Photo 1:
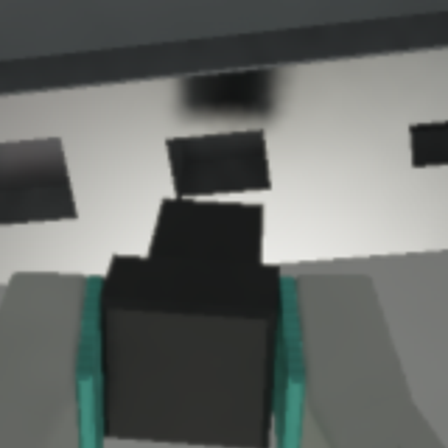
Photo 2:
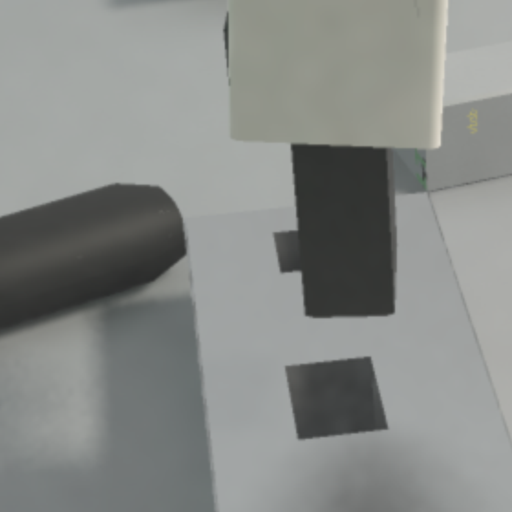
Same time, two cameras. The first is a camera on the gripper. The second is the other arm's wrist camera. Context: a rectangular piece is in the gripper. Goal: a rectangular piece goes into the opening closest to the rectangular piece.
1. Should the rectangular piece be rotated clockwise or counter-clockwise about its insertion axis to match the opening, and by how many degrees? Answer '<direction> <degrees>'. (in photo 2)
counter-clockwise 9
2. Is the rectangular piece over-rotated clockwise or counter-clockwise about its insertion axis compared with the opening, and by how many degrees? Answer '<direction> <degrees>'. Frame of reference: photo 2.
clockwise 9
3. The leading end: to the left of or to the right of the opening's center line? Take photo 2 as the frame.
right
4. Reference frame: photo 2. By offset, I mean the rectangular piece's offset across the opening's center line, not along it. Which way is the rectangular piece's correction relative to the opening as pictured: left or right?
Left
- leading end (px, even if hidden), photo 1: [213, 227]
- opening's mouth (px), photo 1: [218, 164]
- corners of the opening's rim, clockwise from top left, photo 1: [164, 138], [263, 129], [272, 190], [175, 198]
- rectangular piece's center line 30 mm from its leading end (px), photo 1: [192, 341]
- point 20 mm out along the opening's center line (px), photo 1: [207, 225]
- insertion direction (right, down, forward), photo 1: [0.12, -0.46, 0.88]
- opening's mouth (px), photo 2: [335, 396]
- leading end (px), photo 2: [352, 286]
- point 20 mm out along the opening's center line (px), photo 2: [325, 255]
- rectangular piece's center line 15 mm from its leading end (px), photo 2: [345, 173]
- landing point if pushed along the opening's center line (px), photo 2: [359, 393]
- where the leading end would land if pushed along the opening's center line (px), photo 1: [221, 180]
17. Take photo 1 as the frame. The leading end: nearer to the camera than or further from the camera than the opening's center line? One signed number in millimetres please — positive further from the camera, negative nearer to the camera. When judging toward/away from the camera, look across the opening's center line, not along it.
3
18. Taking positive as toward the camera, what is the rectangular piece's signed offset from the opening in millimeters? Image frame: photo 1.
-3 mm
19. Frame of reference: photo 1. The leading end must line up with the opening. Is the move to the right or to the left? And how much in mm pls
left, 1 mm
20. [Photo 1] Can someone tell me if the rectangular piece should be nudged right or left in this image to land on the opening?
It should be nudged left.
